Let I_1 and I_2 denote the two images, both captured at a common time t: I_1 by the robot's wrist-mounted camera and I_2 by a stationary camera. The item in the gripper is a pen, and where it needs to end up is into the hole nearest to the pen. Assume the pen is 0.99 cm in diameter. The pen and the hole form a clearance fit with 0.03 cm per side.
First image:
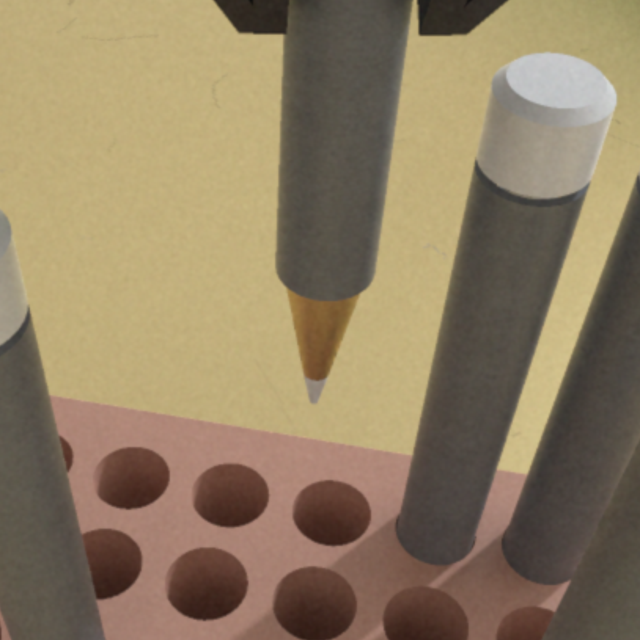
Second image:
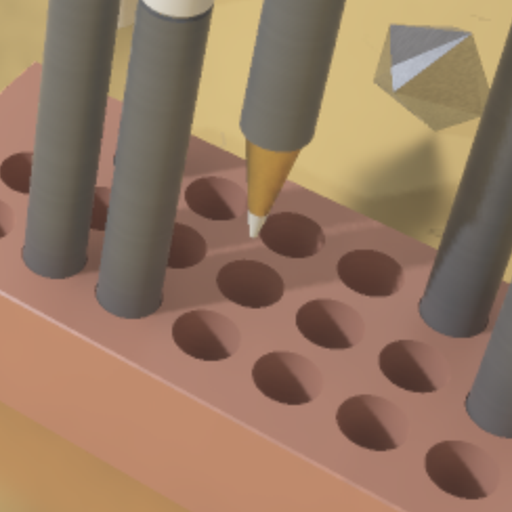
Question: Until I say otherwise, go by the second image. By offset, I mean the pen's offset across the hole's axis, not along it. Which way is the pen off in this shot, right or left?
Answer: It's off to the right.
